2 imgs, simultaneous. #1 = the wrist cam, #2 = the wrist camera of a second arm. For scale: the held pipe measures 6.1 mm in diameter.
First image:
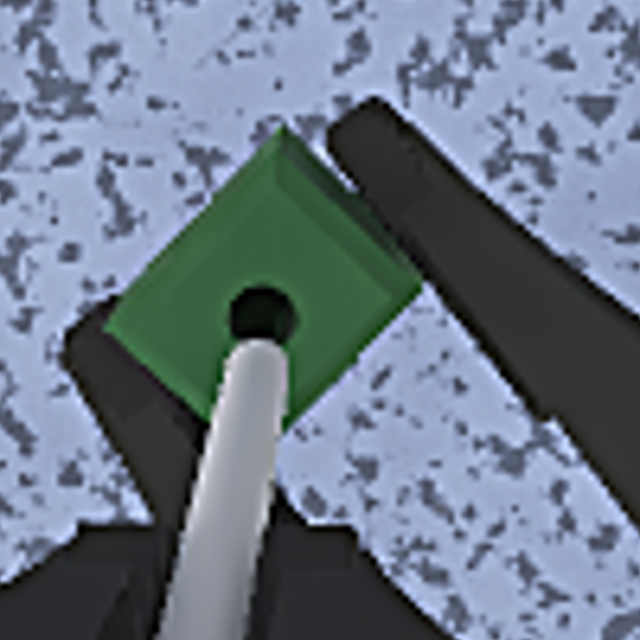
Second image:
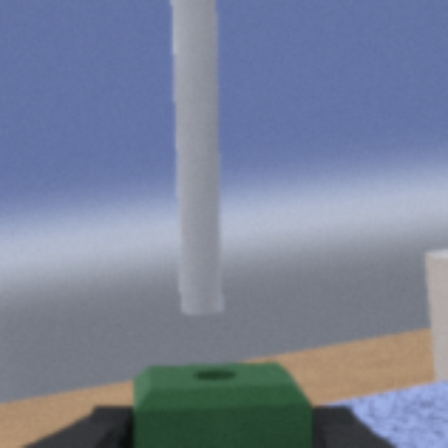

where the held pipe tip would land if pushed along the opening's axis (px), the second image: (203, 378)
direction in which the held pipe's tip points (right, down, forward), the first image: [-0.03, -0.31, 0.95]
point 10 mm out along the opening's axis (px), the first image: (257, 342)

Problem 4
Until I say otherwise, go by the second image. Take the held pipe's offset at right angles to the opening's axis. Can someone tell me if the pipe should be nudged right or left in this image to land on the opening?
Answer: It should be nudged right.

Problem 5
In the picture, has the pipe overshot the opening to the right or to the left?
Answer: It has overshot to the left.
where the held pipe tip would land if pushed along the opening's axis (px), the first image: (263, 344)
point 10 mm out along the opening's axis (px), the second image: (213, 310)
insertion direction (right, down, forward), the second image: [0.01, 0.97, 0.24]

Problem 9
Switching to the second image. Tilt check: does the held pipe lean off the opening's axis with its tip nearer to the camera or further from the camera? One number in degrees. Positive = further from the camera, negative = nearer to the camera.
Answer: 0
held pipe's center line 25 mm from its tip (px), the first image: (243, 441)
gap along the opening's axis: 10.3 mm
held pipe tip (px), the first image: (258, 369)
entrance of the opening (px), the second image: (215, 375)
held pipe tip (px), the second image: (201, 311)
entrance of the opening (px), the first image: (262, 318)
